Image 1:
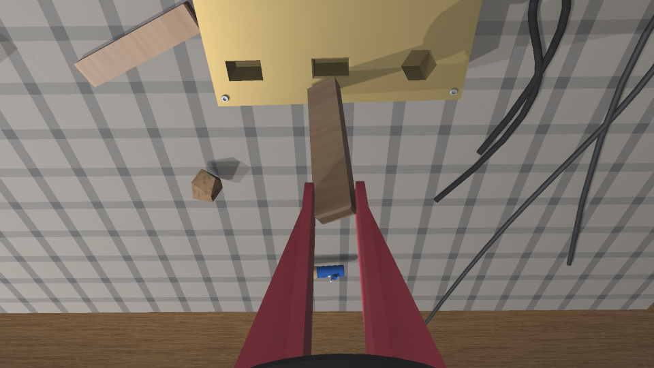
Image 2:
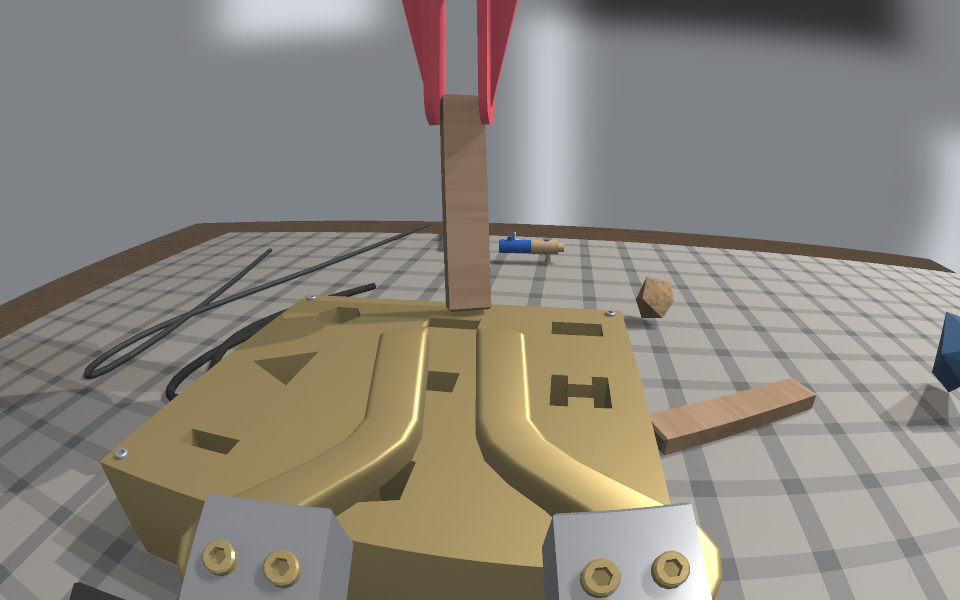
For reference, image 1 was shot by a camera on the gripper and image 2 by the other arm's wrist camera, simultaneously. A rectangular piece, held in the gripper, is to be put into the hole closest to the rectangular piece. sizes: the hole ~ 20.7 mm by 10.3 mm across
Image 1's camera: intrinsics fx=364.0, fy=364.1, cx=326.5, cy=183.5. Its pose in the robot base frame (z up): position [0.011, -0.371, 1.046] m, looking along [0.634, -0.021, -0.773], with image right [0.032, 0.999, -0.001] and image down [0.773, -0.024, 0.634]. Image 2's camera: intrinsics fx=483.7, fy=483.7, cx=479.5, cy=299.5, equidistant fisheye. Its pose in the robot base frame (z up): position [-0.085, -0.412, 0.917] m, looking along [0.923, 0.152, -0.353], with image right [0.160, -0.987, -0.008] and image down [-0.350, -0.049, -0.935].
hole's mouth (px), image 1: (331, 68)
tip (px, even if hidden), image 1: (323, 86)
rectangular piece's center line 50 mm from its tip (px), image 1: (329, 147)
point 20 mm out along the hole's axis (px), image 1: (331, 82)
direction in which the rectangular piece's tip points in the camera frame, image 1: [-0.07, -0.79, 0.61]
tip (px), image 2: (468, 309)
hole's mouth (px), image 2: (452, 322)
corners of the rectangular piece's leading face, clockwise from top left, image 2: (449, 310), (484, 307), (488, 309), (451, 311)
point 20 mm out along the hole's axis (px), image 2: (450, 275)
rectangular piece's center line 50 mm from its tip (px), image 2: (464, 192)
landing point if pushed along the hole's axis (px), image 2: (468, 313)
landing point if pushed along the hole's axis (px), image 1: (323, 85)
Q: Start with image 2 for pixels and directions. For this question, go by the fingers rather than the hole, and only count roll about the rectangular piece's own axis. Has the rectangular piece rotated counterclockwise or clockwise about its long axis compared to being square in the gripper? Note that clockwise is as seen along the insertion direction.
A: counterclockwise
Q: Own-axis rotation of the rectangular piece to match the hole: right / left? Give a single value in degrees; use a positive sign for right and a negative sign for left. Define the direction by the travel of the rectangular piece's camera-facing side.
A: -25
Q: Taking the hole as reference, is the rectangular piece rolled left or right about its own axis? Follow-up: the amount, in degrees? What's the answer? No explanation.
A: right, 25°
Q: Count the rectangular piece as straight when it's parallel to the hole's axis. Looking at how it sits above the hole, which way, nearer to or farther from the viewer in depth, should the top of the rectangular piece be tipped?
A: Toward the viewer
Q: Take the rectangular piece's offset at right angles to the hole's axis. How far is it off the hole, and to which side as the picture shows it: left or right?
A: 7.0 mm to the right
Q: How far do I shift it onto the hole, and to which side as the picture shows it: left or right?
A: 7.0 mm to the left
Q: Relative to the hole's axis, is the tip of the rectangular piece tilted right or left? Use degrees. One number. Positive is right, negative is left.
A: 1
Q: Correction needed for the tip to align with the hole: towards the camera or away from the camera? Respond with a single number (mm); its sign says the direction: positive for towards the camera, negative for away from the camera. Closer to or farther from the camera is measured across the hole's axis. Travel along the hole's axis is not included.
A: 9.1
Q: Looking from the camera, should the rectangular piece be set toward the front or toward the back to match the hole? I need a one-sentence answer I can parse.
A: It should be set toward the front.
